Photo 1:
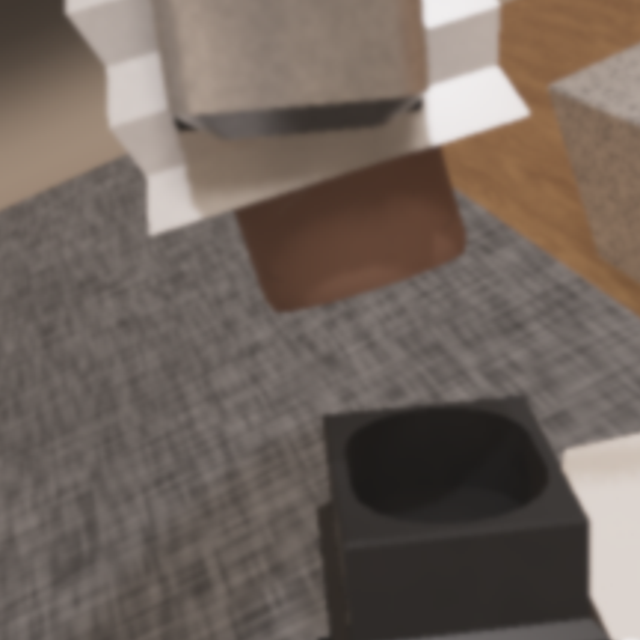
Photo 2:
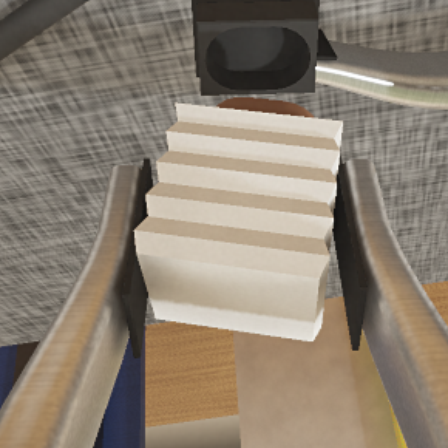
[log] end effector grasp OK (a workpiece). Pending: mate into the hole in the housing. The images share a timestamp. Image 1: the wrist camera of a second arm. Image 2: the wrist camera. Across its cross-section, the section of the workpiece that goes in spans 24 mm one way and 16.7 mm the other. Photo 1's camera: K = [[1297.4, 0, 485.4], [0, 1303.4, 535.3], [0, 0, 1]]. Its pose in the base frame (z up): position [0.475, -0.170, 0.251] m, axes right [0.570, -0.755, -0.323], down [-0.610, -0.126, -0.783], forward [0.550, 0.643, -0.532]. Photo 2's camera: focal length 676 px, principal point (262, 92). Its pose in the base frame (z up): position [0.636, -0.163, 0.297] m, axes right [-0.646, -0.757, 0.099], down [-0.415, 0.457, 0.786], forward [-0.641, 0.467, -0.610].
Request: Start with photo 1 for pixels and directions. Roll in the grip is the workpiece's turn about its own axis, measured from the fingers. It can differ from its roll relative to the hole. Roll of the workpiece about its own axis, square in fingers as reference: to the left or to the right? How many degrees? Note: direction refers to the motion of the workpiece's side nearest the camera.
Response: 1 degree right
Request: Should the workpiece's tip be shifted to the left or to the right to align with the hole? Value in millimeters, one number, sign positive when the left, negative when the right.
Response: -5
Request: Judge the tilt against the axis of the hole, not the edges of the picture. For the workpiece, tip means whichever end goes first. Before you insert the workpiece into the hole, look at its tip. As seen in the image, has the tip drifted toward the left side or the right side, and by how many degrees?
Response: The right side, 14 degrees
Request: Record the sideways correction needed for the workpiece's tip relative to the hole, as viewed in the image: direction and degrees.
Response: Left, 14°
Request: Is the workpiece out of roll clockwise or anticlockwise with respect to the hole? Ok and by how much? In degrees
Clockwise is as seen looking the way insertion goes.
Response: 0 degrees
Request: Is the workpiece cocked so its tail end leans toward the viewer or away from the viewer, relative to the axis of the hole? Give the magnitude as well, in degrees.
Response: 11 degrees away
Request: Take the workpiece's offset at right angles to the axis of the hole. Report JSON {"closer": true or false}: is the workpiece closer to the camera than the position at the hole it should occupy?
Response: {"closer": true}
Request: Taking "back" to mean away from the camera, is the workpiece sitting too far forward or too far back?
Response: too far forward
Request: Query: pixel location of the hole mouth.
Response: (444, 460)
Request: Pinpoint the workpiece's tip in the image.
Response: (367, 276)
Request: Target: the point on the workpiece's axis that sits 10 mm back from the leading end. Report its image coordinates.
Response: (327, 153)
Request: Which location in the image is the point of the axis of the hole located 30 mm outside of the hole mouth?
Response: (425, 108)
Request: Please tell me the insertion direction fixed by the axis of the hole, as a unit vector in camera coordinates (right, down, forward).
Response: [0.03, 0.88, 0.47]
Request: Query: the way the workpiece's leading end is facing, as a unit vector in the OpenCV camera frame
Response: [0.29, 0.91, 0.30]
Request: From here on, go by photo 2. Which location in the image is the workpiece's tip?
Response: (265, 123)
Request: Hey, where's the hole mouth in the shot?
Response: (258, 59)
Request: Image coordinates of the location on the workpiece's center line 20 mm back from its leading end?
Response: (249, 201)
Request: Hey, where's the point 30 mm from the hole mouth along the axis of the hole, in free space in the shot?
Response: (265, 140)
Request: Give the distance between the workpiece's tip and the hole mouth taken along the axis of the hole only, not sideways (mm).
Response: 17
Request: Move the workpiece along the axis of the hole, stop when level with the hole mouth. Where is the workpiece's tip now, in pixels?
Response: (261, 79)
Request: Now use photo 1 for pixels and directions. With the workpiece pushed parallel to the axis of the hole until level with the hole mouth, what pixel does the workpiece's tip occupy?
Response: (382, 470)
